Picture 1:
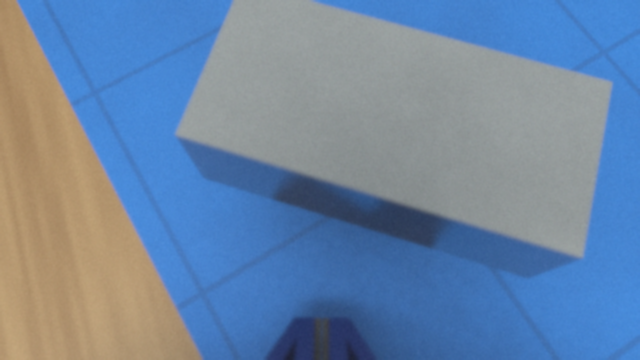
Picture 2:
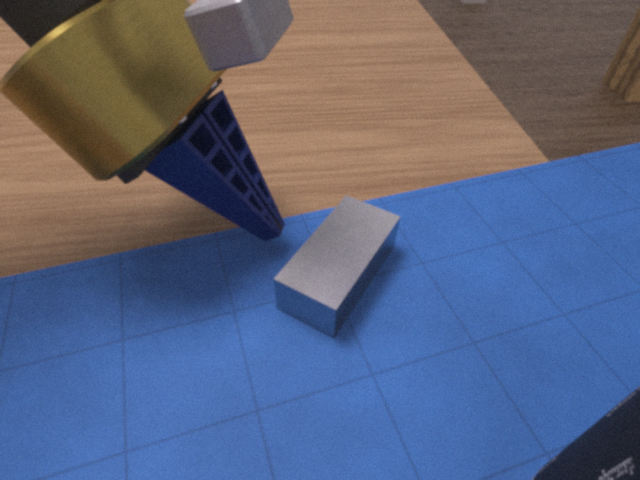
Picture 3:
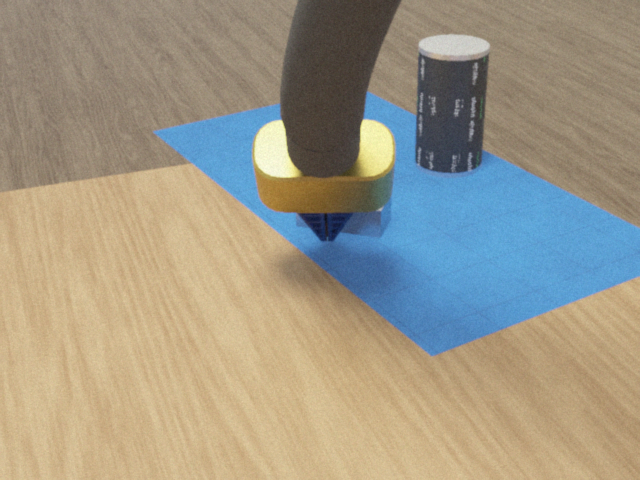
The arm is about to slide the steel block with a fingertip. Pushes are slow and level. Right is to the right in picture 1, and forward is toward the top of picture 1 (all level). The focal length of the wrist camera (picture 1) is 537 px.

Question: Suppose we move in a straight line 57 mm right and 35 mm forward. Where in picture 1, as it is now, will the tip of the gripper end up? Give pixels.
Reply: [587, 171]

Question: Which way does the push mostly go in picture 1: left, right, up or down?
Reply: right

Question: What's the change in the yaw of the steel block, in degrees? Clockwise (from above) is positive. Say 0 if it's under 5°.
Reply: -29

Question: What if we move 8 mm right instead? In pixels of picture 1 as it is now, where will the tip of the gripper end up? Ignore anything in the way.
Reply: [365, 344]

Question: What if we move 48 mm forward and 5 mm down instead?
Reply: [321, 126]
